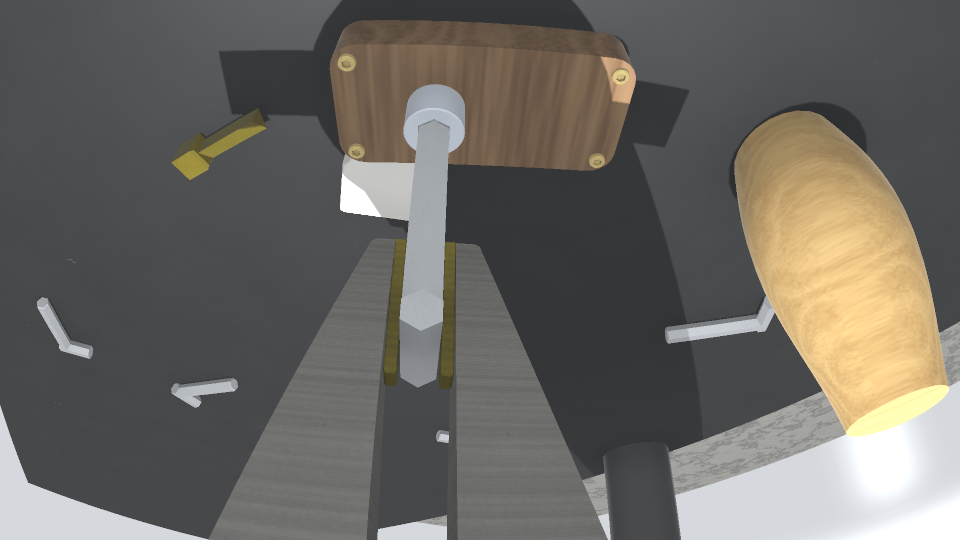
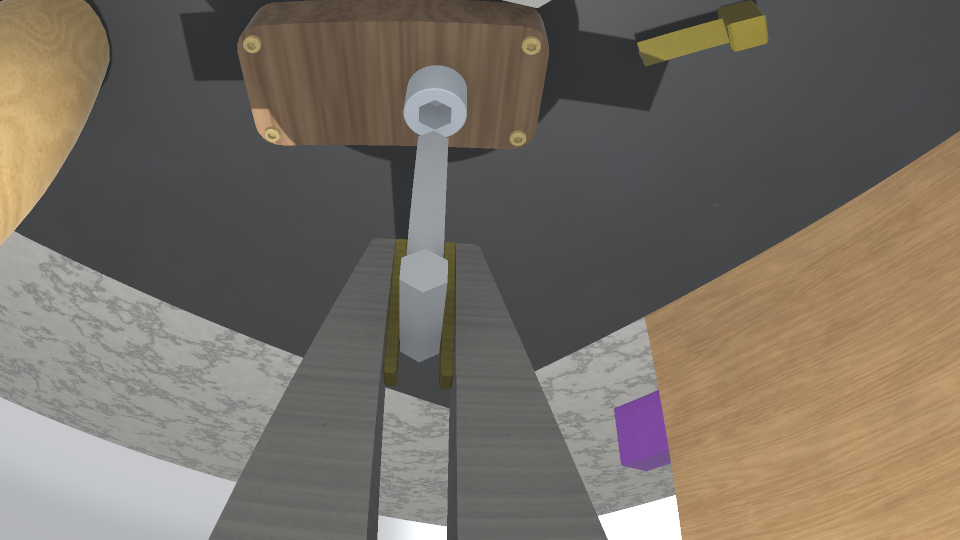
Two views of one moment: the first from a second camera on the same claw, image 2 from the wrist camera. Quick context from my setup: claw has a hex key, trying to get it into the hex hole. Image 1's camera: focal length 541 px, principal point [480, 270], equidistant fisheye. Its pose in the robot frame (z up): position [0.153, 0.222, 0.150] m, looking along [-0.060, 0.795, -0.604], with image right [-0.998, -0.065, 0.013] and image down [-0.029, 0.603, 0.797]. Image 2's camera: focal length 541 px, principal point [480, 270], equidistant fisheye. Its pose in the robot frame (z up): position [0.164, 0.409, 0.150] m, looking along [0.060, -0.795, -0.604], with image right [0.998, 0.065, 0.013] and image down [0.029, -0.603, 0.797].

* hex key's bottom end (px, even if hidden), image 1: [433, 133]
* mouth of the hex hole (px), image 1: [433, 133]
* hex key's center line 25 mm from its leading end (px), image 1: [428, 198]
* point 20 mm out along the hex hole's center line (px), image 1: [430, 181]
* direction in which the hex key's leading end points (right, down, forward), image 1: [-0.01, -0.80, 0.60]
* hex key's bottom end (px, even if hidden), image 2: [433, 142]
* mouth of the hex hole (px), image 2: [435, 115]
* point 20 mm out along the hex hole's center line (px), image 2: [431, 162]
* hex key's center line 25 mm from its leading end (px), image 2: [428, 208]
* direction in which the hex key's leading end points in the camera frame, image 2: [-0.01, -0.80, 0.60]
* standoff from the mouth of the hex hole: 6.1 mm
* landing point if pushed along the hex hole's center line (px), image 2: [434, 129]
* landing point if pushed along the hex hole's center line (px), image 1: [434, 119]
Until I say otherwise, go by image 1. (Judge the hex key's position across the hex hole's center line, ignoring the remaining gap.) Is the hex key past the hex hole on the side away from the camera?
No
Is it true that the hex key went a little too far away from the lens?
No
